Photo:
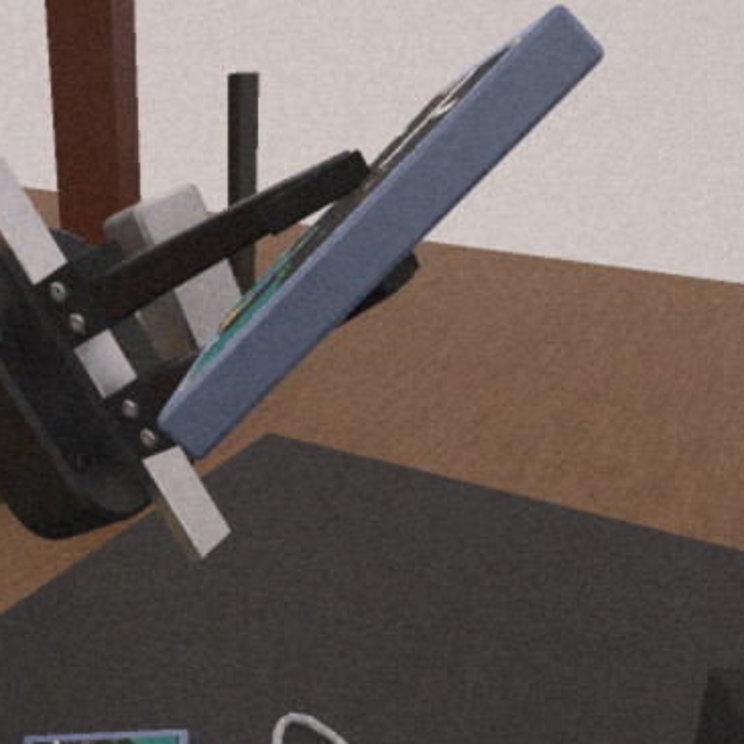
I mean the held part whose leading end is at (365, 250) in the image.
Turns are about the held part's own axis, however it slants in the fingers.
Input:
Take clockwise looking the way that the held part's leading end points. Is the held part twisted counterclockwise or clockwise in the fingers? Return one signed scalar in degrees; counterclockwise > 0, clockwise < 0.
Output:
-16

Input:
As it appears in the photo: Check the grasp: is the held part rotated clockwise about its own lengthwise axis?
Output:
No

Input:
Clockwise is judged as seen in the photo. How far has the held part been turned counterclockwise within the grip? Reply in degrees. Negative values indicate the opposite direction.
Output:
+16
